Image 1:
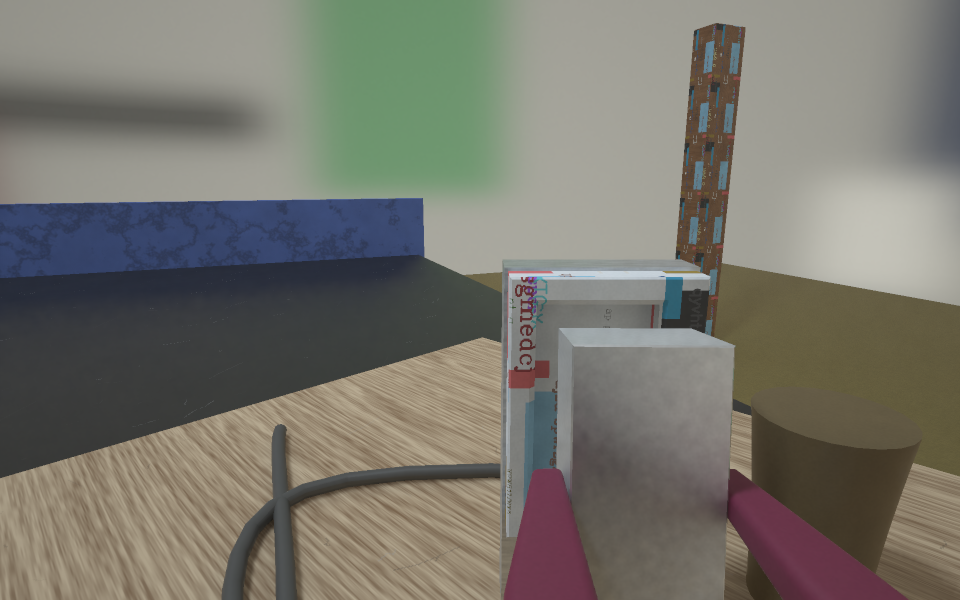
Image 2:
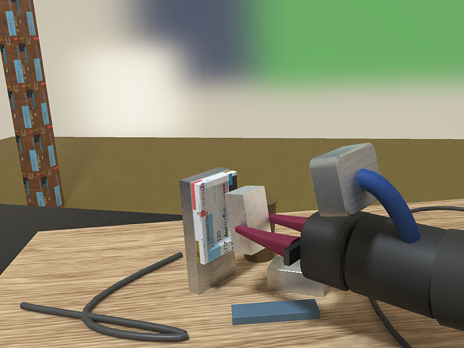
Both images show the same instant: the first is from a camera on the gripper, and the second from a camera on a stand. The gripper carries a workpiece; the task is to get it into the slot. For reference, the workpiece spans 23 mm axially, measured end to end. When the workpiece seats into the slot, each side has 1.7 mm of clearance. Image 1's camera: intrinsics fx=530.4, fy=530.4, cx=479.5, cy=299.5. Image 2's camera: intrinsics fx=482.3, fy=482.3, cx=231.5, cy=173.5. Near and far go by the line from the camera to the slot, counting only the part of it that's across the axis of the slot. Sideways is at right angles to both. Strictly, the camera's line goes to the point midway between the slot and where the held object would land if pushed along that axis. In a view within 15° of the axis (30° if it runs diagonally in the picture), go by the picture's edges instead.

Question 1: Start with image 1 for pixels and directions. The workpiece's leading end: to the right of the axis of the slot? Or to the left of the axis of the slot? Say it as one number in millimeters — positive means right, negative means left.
1.8
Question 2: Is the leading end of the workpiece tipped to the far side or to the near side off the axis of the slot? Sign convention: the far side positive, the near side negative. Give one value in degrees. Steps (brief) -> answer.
If it were straight, the workpiece would be seen about 31° from end-on
It's seen about 24° from end-on
Its rear end leans 31 - 24 = 7° to the near side, so its leading end points to the far side
Final answer: 7
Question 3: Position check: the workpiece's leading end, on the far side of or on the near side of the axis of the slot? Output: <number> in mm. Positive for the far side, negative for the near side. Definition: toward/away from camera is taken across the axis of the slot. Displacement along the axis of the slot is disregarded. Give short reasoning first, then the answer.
Image 1: leading end at [621, 445], slot at [594, 407]
Image 2: leading end at [239, 218], slot at [219, 215]
Let g be the gap along the axis, d the offset away from image 1's camera, and s the offset to the right in image 1
s ≈ 1.8 mm
In image 1 it looks 10.6 mm out along the axis: 0.45 g + 0.89 d - 0.01 s = 10.6
In image 2 it looks 19.8 mm out along the axis: 0.76 g + 0.53 d + 0.38 s = 19.8
Solving: g = 26.0 mm, d = -1.2 mm
Final answer: -1.2
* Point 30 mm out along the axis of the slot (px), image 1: [621, 462]
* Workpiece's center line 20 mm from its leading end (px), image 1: [644, 481]
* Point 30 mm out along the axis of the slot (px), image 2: [242, 221]
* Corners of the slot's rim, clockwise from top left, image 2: [204, 190], [228, 182], [232, 238], [209, 249]
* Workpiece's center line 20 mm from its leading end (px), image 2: [255, 219]
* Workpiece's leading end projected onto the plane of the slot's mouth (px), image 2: [219, 213]
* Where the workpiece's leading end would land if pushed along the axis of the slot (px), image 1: [597, 401]
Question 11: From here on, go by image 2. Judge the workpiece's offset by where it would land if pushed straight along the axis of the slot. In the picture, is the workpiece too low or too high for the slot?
It's too high in the picture.
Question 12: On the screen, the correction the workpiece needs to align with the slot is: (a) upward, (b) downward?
(b) downward
